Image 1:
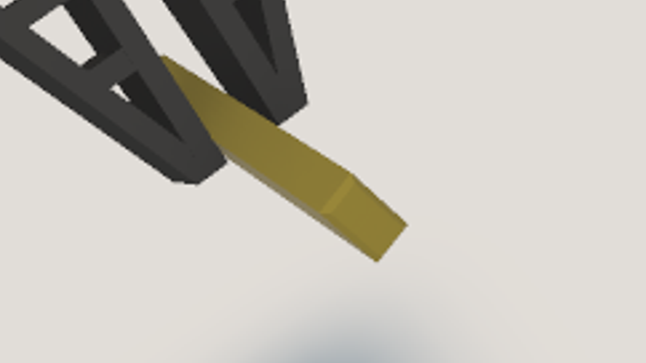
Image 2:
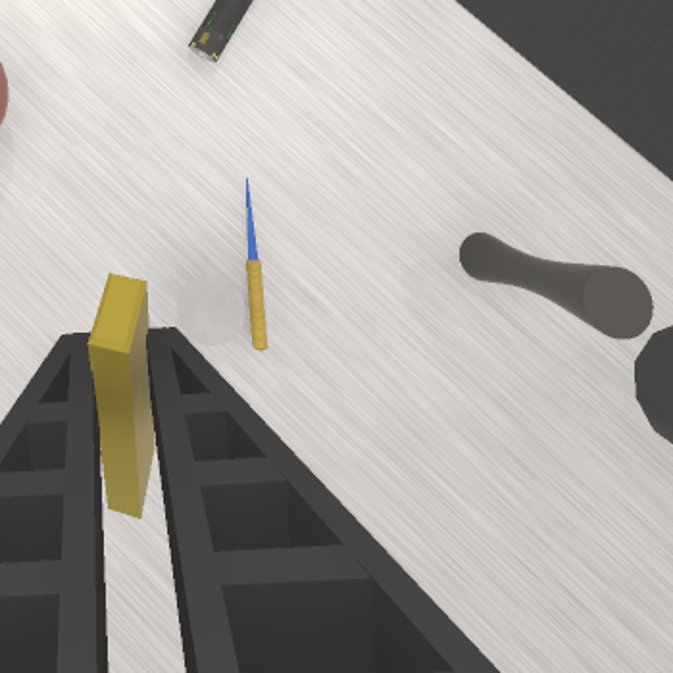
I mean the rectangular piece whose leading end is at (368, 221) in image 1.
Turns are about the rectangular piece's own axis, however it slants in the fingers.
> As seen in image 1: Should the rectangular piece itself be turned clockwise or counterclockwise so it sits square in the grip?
clockwise
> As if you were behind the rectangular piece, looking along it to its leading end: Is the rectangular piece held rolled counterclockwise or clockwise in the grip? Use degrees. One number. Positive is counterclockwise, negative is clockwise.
-18
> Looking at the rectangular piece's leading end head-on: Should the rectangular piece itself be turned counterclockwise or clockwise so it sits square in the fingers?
clockwise
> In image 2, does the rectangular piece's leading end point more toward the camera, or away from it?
away
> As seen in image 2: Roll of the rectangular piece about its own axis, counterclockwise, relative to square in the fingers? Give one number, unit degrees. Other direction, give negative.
-18
